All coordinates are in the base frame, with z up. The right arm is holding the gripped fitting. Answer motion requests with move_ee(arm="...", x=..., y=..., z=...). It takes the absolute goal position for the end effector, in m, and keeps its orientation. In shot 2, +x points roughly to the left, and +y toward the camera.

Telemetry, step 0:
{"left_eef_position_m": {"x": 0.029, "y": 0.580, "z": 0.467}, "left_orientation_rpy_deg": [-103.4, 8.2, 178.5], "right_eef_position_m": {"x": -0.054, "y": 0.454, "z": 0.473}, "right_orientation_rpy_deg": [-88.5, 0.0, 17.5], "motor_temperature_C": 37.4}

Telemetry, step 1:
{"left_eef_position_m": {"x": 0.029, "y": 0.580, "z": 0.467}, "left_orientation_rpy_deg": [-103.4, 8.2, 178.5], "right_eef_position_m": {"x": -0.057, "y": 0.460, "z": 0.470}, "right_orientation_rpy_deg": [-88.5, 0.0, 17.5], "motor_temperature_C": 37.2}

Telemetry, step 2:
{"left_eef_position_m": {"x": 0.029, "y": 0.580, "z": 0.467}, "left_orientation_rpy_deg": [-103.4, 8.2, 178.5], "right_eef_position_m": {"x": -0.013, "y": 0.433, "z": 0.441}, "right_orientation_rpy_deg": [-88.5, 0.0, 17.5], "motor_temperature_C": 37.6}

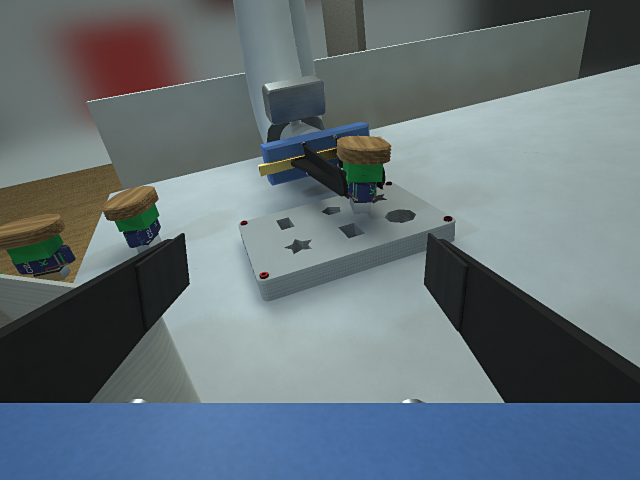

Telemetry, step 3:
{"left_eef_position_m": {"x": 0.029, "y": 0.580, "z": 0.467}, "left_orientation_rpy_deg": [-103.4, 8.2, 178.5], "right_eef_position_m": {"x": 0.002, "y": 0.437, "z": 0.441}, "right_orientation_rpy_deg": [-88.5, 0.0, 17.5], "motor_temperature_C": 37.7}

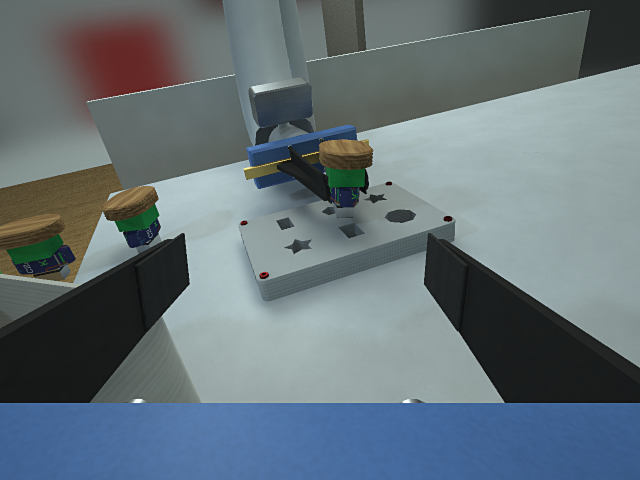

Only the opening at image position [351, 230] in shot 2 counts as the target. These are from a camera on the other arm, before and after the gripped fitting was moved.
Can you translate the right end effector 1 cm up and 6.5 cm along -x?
move_ee(arm="right", x=-0.063, y=0.437, z=0.451)
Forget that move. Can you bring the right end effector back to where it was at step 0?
move_ee(arm="right", x=-0.054, y=0.454, z=0.473)
